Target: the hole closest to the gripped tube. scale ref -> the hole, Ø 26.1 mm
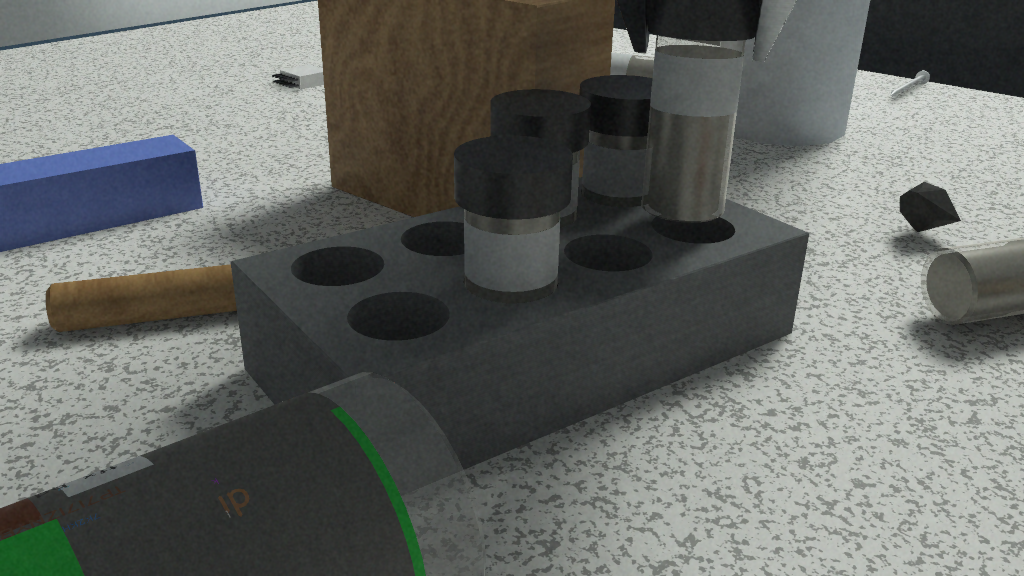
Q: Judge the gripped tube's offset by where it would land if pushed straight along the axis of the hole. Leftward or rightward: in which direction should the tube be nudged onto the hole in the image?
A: Rightward

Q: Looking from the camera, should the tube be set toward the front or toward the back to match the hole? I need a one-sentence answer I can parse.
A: It should be set toward the back.

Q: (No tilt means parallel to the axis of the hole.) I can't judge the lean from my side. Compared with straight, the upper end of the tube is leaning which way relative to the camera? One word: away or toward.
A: away
